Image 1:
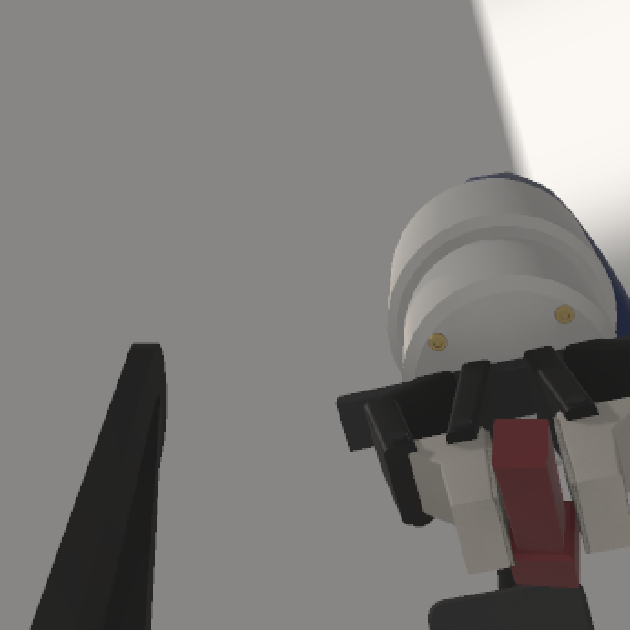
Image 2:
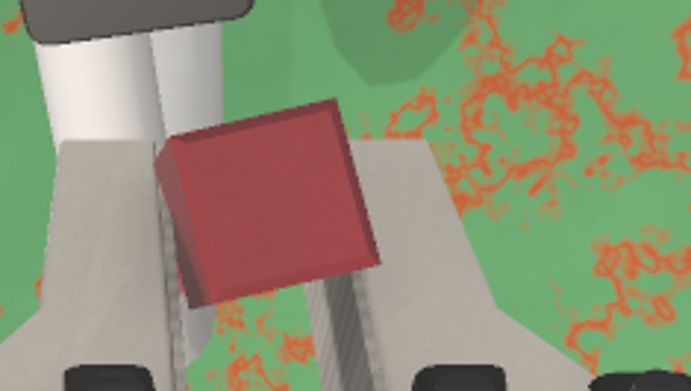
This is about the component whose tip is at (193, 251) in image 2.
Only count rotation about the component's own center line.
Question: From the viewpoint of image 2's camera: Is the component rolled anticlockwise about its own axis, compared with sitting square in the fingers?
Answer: yes
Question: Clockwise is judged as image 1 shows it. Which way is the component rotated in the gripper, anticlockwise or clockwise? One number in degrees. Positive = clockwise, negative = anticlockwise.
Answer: 13.1
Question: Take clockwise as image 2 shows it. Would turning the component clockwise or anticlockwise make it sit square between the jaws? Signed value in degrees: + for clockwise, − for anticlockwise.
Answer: 13.1
